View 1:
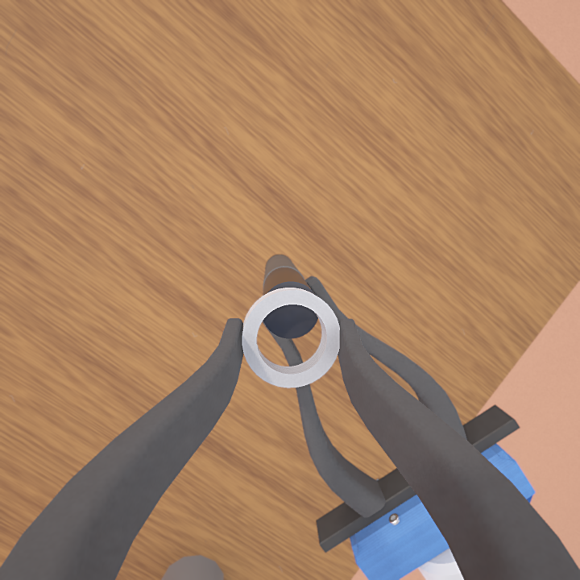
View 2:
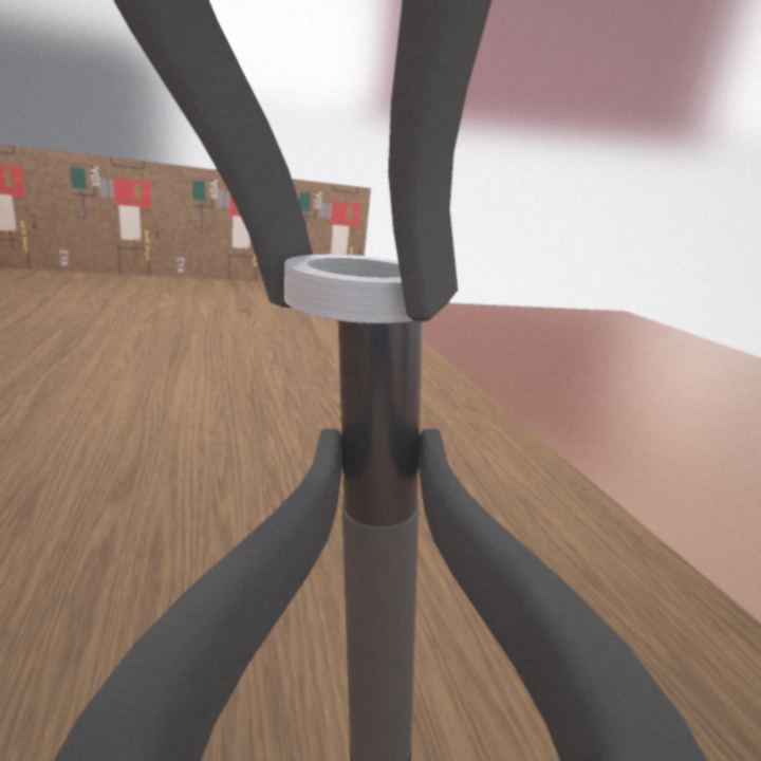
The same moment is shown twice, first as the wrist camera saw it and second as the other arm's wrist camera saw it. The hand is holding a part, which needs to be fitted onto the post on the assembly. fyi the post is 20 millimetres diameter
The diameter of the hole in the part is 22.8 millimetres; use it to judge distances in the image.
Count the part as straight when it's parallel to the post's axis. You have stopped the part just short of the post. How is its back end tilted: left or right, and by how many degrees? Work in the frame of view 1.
Right, 4°

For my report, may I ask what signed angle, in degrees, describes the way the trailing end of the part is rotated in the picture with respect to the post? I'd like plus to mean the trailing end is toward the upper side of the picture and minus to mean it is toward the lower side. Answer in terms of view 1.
+2°

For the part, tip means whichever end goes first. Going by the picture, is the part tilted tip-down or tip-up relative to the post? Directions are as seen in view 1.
tip-down

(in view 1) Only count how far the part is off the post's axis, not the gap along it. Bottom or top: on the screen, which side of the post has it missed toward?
bottom
